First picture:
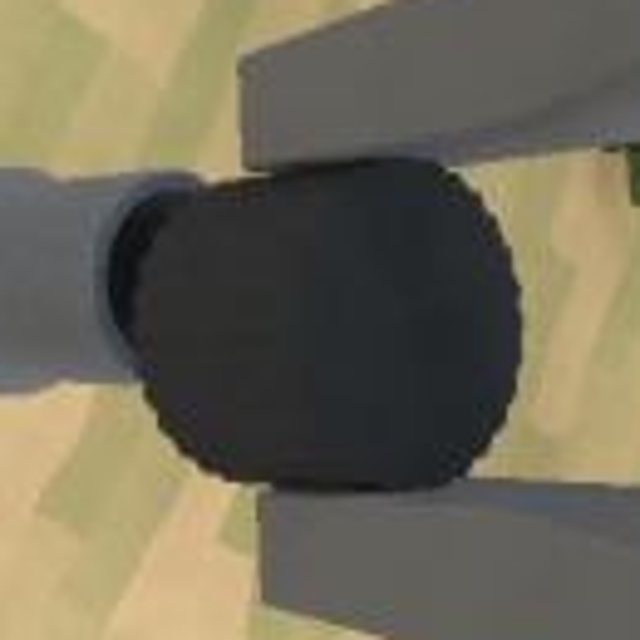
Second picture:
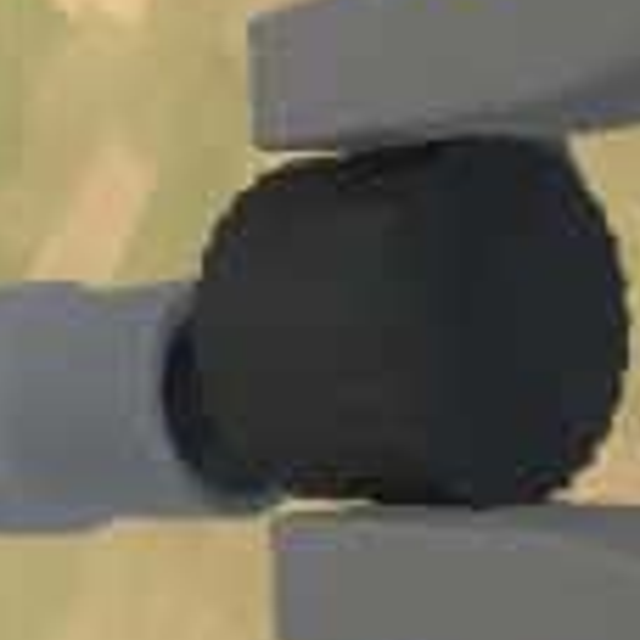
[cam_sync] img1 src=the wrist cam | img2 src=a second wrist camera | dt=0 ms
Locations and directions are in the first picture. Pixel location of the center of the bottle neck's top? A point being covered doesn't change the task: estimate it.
x=174, y=278
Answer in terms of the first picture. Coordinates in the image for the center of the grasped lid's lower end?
x=248, y=331
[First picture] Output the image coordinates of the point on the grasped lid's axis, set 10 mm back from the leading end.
x=353, y=327
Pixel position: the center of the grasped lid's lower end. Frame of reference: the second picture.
x=318, y=329
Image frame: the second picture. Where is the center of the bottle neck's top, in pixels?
x=238, y=395
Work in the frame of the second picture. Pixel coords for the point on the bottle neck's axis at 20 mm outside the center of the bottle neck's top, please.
x=470, y=380
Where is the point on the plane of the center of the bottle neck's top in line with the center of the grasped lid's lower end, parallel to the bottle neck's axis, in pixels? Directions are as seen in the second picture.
x=235, y=338
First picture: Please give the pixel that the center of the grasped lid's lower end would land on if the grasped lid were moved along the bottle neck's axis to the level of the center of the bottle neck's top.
x=174, y=330
